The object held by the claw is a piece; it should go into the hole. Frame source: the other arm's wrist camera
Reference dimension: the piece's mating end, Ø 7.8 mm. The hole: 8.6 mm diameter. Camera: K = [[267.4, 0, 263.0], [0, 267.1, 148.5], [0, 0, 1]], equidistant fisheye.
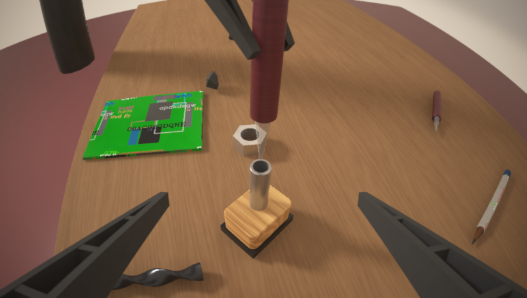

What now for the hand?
It's lined up and straight, so slide it straight in.

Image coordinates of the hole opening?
(260, 166)

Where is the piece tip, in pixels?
(260, 159)

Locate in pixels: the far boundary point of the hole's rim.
(261, 160)

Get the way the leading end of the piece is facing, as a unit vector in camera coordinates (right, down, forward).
[-0.05, 0.70, 0.71]

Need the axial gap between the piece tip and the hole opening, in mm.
5.2 mm

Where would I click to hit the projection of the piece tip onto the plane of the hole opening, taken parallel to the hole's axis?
(260, 166)
